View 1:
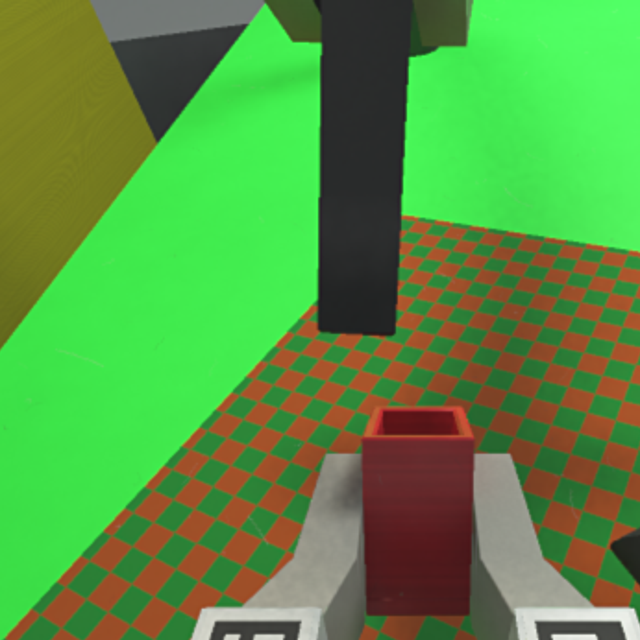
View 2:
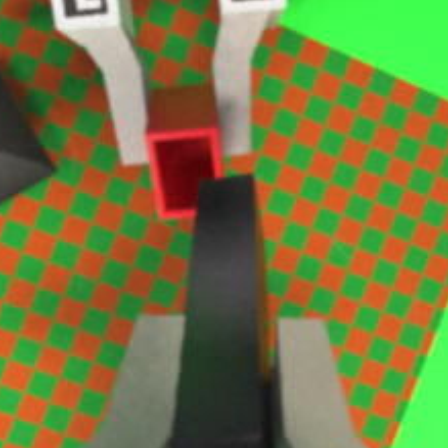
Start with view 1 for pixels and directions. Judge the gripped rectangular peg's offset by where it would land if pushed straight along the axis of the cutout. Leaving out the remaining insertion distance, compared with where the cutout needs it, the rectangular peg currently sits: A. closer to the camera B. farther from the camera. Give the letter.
B
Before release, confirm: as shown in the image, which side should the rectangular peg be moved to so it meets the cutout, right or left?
Right
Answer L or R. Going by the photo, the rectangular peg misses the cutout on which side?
L
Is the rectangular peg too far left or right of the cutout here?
left
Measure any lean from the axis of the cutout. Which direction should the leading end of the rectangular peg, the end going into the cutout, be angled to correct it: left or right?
right
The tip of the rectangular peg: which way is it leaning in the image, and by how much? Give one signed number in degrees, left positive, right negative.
4°
